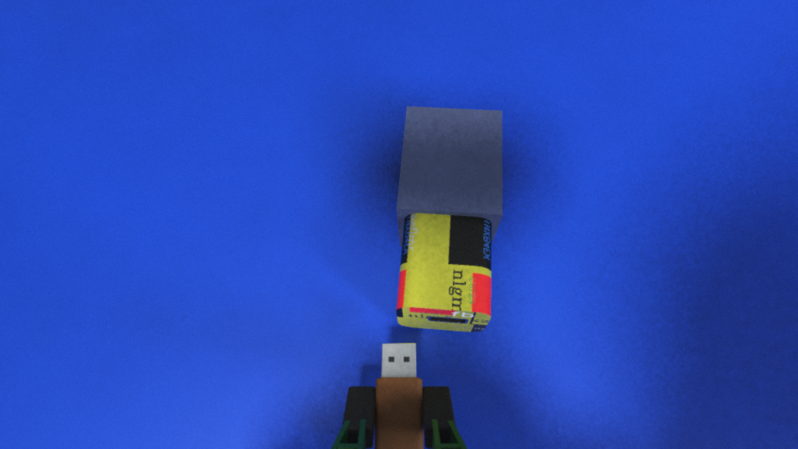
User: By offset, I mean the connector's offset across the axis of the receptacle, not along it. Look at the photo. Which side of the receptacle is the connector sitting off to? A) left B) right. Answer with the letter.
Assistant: A

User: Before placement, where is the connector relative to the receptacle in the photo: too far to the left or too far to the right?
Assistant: It's too far to the left.

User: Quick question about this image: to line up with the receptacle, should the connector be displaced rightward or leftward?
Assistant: It should be displaced rightward.

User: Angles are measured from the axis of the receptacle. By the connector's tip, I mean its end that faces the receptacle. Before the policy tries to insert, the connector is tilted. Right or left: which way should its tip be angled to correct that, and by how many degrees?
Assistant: Right, 5.1 degrees

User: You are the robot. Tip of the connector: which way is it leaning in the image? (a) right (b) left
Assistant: b

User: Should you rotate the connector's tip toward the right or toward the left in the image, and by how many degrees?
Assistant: Toward the right, 5.1°

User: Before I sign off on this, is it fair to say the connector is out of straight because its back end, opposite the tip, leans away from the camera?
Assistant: No

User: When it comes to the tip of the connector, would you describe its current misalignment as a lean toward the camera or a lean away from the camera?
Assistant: Away

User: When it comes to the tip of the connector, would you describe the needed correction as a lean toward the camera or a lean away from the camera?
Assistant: Toward
